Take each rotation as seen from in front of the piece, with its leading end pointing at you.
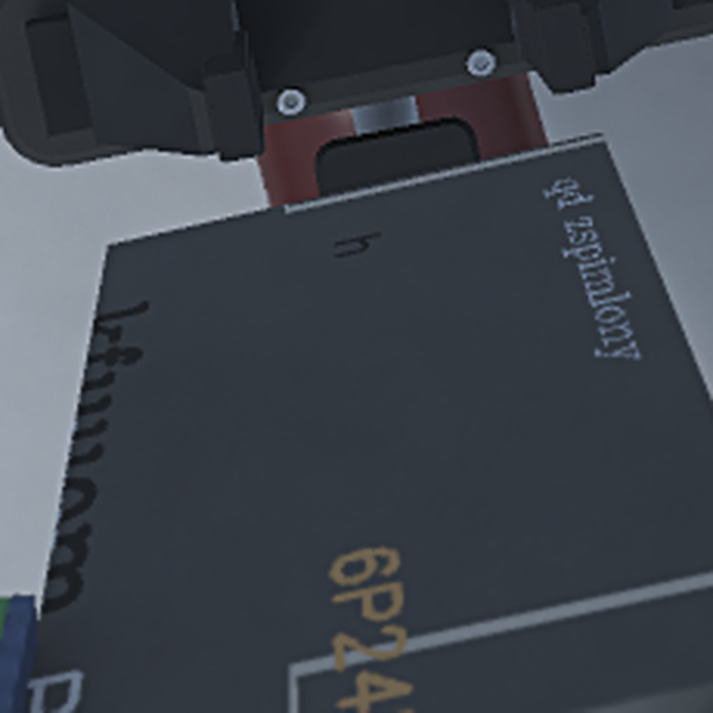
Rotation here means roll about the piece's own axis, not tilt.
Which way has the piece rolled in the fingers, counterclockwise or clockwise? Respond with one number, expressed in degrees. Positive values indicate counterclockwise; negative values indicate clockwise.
-14.1
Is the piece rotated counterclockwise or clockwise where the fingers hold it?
Clockwise
